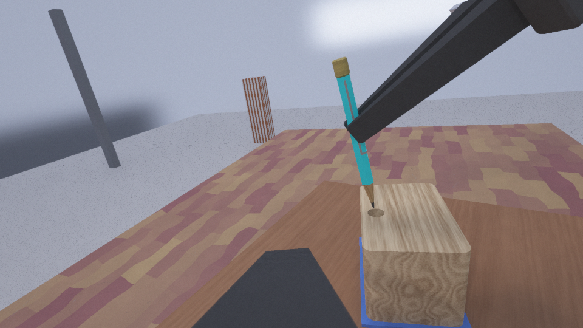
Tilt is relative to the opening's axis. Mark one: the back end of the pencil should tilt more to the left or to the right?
right
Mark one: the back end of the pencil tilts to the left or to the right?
left
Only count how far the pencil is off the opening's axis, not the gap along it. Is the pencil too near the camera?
No
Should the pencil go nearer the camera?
Yes
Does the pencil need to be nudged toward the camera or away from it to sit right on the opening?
Toward it
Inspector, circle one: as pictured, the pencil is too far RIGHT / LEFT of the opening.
Left
